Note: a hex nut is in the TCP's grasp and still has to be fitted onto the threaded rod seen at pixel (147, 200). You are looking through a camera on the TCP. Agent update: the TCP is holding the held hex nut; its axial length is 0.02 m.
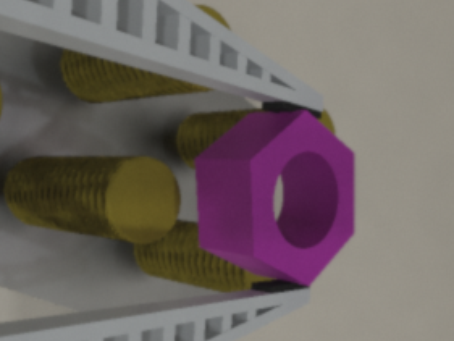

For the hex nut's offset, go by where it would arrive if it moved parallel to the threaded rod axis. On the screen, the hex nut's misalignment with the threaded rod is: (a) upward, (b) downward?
(a) upward
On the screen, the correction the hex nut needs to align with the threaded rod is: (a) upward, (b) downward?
(b) downward
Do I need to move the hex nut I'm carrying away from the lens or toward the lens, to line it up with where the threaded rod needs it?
I need to move it toward the lens.
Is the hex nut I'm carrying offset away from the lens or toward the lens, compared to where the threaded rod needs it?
It's offset away from the lens.
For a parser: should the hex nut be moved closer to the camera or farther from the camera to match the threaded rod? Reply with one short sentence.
It should be moved closer to the camera.
